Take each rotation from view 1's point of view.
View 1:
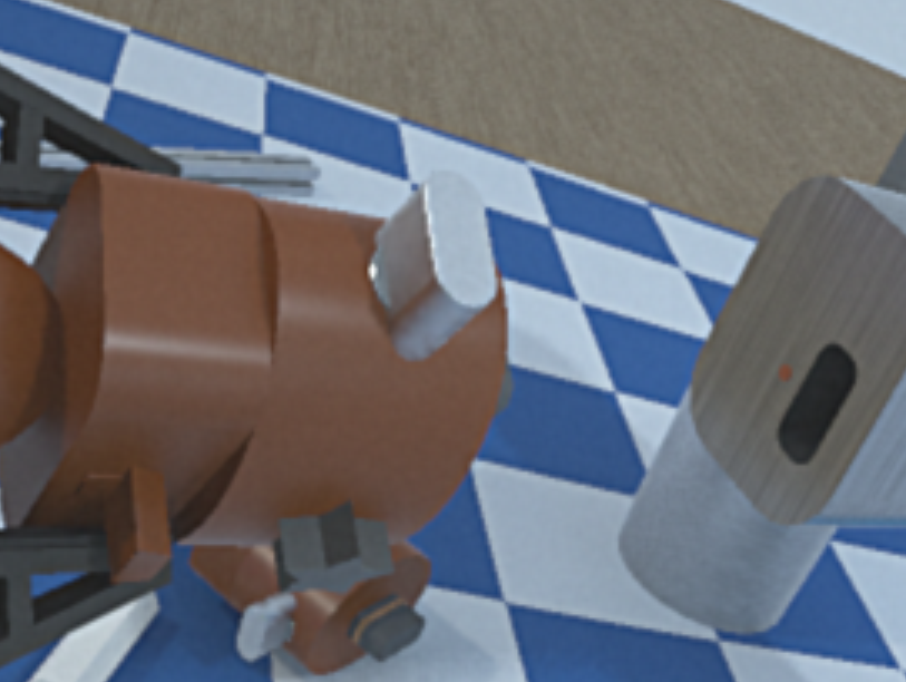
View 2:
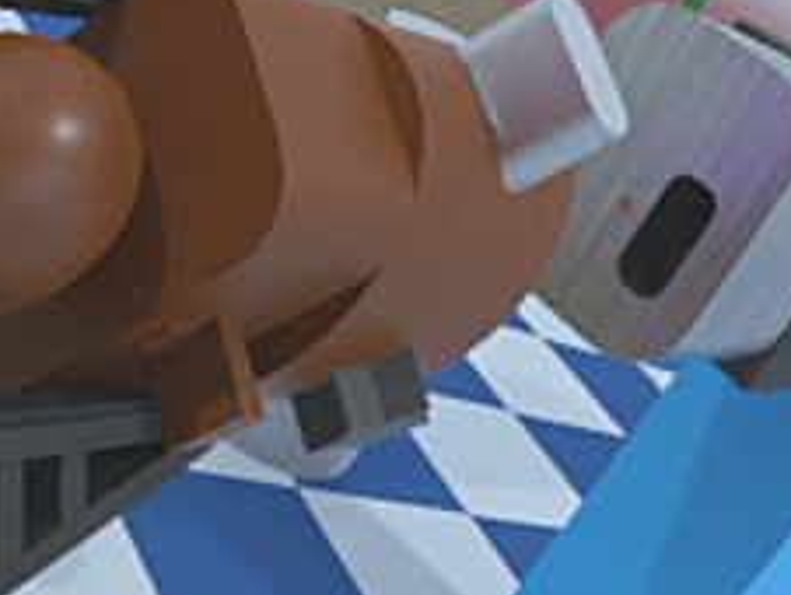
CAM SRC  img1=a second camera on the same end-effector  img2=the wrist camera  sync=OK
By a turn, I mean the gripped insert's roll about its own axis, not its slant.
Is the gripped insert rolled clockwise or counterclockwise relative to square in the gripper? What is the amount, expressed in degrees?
Counterclockwise, 26°

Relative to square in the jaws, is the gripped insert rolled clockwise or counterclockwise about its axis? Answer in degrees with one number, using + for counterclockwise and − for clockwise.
26

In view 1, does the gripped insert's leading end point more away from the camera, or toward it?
Away

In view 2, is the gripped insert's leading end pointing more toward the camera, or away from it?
Away
